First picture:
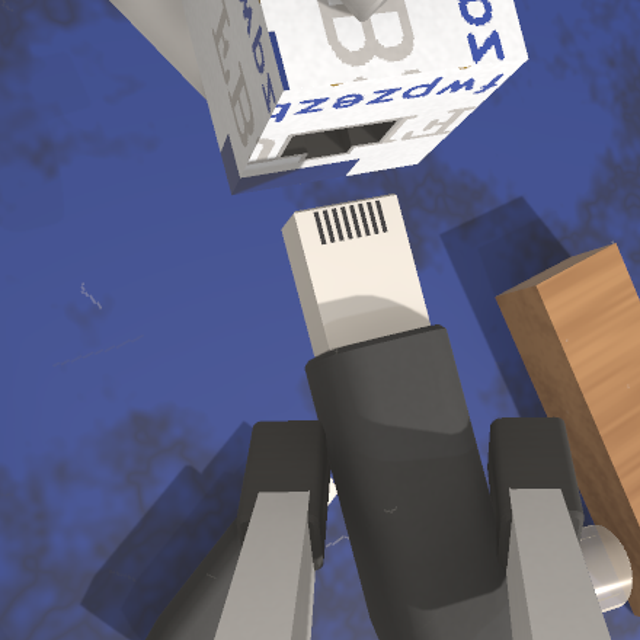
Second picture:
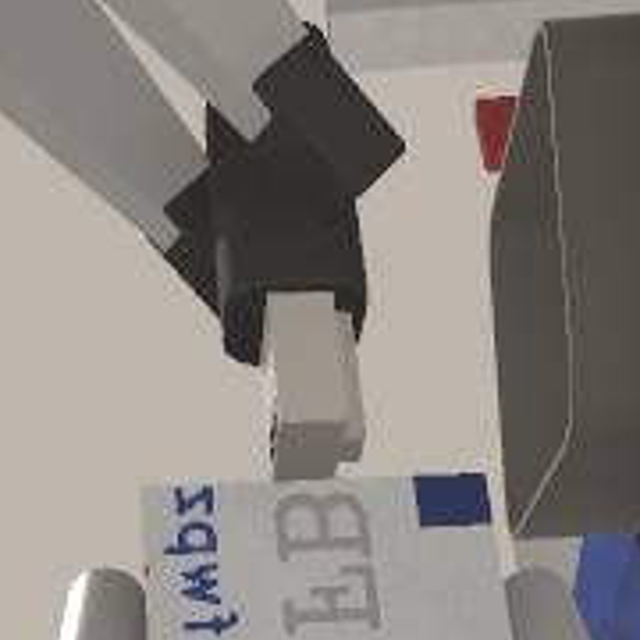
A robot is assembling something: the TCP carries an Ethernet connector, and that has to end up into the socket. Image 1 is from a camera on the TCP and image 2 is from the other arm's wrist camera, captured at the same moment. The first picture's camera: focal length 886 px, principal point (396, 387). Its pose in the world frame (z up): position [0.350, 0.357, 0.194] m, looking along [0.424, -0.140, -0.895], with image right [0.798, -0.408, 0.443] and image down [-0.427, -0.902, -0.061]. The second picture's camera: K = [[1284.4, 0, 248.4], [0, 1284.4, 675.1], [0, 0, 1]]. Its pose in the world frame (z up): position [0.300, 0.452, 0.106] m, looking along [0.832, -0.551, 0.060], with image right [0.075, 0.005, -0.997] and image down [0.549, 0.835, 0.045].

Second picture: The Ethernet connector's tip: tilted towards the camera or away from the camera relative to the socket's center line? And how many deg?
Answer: 0 degrees
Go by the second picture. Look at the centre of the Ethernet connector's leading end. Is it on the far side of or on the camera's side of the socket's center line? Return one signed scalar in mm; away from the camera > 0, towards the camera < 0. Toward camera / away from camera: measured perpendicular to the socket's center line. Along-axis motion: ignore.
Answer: -1.7
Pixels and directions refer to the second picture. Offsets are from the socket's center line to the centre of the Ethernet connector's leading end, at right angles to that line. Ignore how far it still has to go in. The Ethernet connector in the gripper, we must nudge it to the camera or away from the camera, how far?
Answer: Away from the camera, 1.7 mm.
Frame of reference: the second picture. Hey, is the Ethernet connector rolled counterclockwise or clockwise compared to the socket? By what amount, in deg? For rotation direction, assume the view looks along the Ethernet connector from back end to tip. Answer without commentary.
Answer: 0 degrees
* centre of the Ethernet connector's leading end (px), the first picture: (337, 210)
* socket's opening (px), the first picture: (337, 138)
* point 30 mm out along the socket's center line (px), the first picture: (407, 405)
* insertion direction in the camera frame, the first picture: [-0.25, -0.97, 0.00]
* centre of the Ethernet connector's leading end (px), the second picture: (308, 452)
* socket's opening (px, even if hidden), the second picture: (306, 528)
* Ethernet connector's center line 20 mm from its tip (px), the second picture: (290, 287)
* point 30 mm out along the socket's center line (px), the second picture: (280, 279)
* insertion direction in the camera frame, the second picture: [0.08, 0.93, -0.36]
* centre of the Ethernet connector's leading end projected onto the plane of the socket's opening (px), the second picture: (315, 519)
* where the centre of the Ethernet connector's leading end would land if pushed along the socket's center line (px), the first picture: (320, 143)
